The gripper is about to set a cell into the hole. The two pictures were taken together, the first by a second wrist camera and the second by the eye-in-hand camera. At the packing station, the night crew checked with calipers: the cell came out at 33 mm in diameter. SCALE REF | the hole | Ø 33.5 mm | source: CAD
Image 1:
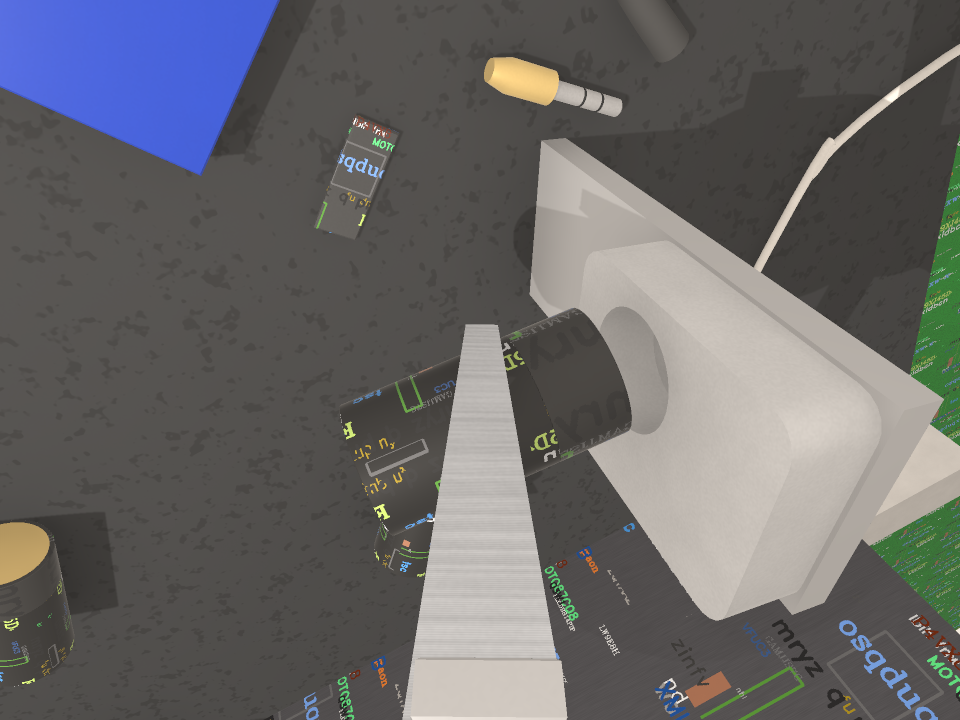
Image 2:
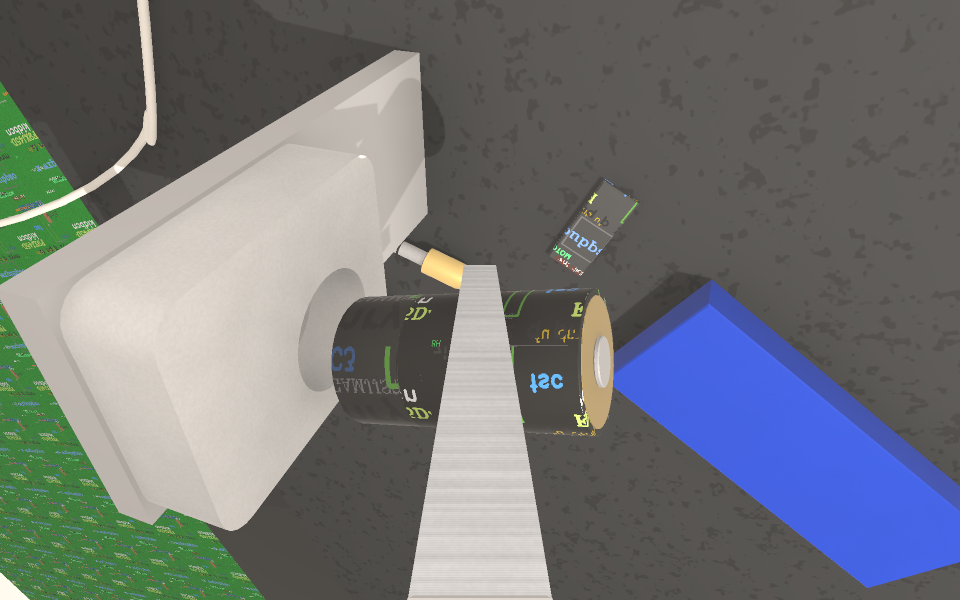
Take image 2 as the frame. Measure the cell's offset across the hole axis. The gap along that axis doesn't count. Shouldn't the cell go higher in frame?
Yes

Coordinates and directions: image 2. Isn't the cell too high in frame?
No

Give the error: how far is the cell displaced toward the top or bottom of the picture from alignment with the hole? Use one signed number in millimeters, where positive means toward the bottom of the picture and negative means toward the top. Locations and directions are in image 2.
+5 mm

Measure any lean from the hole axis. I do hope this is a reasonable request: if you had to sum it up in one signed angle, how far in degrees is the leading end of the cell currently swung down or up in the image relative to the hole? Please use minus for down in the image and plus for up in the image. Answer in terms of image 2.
-11.9°

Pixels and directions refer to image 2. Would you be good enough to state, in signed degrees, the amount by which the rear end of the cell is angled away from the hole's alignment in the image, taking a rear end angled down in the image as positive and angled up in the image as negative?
-11.9°

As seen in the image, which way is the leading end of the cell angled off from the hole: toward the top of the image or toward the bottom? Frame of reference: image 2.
bottom

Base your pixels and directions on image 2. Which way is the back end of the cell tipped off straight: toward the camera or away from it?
The back end is tipped toward the camera.

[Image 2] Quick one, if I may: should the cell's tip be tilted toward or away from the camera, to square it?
Toward

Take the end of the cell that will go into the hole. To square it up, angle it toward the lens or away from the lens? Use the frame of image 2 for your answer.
Toward the lens

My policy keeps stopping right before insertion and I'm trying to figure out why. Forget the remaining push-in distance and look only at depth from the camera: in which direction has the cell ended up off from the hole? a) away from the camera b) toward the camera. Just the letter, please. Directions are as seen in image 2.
a

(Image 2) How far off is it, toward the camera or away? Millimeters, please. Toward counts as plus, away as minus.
-2 mm
